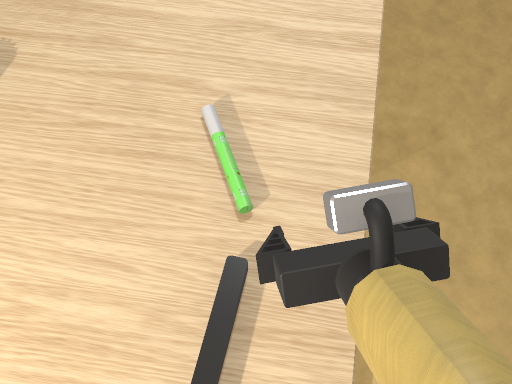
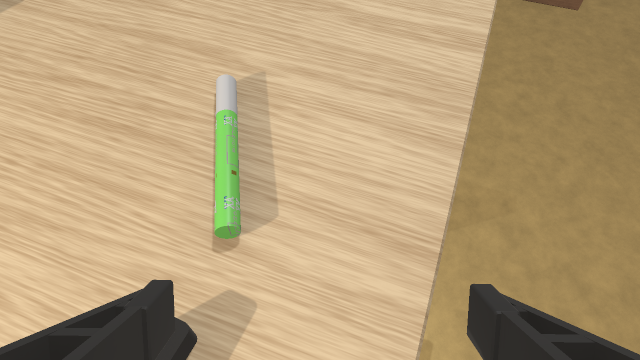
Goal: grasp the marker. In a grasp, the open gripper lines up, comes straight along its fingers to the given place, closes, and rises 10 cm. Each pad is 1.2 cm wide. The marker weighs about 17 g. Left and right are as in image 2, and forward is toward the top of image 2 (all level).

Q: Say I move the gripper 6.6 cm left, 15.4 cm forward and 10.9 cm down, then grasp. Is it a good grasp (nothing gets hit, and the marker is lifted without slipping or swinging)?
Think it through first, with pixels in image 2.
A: Open fingertips: [169, 145] and [284, 146]
Their height above the table: 1.2 cm
Way in: clear.
The fingers overlap it by 1.2 cm from their tips.
Width at the pads: 1.5 cm
Once gripped, the pads press on it about 10° from head-on.
Weight: about 17 g
Center of mass: [226, 146]
The pads can hold that.
Answer: Yes

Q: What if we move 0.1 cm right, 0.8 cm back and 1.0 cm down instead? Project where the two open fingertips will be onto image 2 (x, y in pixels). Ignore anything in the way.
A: [183, 347] and [468, 351]

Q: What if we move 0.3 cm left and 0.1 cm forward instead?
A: [166, 301] and [457, 304]

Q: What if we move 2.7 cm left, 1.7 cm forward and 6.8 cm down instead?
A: [163, 322] and [351, 325]

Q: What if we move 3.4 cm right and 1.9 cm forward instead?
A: [298, 243] and [565, 246]
